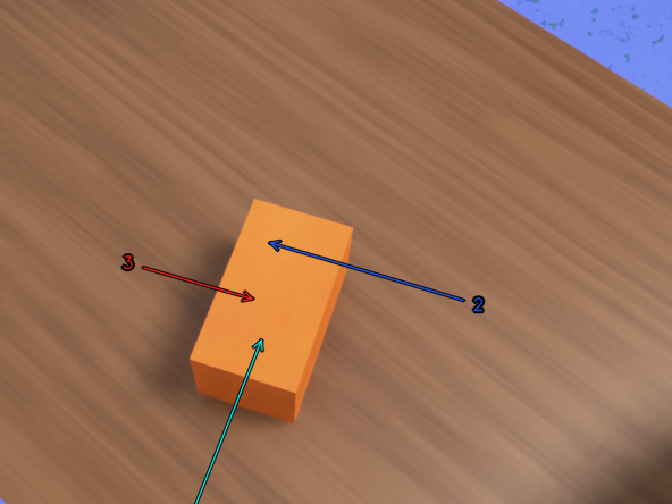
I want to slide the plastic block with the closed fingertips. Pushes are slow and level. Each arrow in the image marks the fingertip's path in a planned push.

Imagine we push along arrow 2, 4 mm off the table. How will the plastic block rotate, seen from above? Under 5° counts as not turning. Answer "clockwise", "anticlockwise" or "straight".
anticlockwise
